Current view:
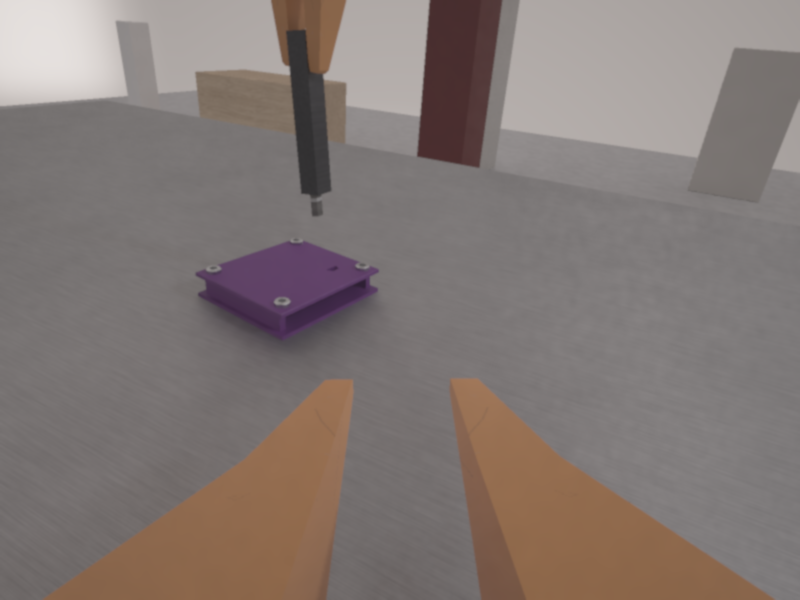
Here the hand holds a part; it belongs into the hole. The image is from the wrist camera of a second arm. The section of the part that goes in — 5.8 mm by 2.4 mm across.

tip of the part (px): (318, 215)
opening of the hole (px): (333, 268)
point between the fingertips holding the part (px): (304, 69)
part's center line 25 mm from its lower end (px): (313, 156)
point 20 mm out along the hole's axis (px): (333, 227)
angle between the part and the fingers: 8°
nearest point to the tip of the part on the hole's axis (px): (333, 216)
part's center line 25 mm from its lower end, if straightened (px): (317, 157)
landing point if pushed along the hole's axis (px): (318, 267)
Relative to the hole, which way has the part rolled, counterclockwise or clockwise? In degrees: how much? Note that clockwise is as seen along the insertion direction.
Unclear from this view: probably between 12° clockwise and 23° counterclockwise. I'd look again from closer, or from another side.
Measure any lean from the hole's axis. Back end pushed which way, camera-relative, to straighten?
Toward the camera.
